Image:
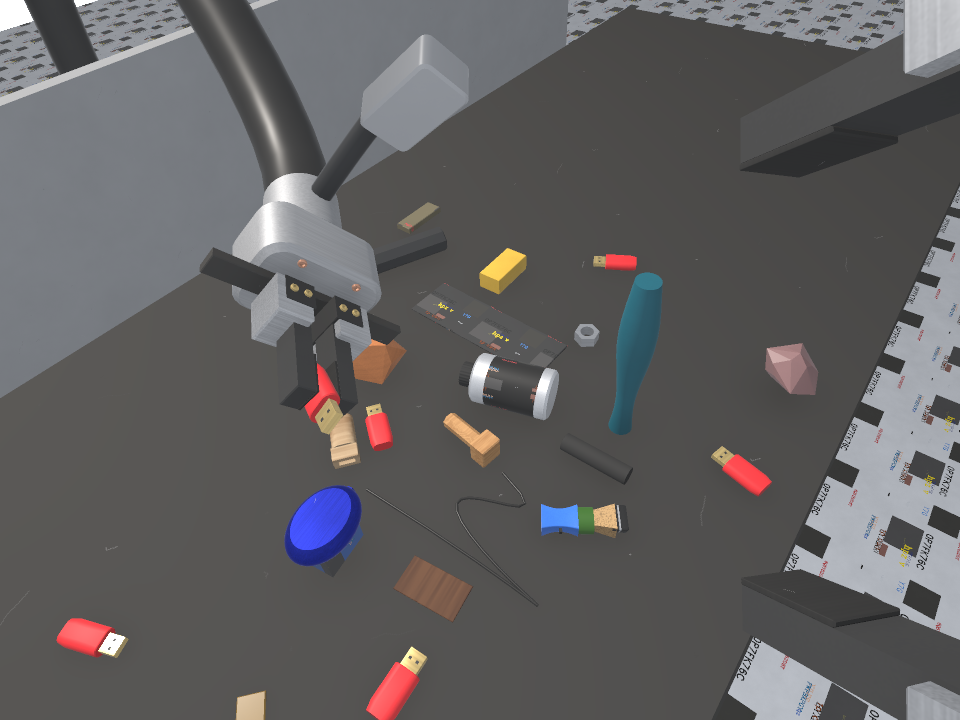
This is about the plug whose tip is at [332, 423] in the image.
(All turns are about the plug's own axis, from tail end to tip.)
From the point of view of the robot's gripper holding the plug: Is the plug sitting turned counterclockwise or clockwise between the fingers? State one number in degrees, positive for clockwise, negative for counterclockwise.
-5

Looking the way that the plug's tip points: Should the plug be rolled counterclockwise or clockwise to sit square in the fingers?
clockwise
